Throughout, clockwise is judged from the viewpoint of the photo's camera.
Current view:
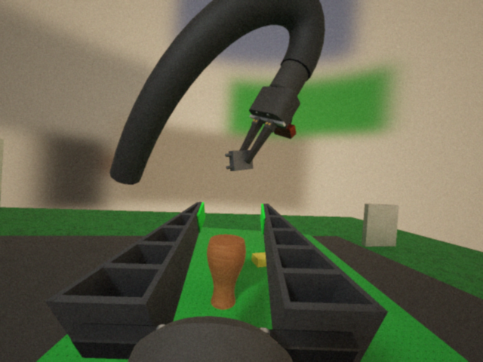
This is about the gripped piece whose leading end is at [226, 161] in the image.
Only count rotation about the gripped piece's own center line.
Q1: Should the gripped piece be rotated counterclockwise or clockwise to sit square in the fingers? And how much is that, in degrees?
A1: clockwise, 20 degrees
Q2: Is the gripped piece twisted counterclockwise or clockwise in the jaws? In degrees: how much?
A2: counterclockwise, 20 degrees
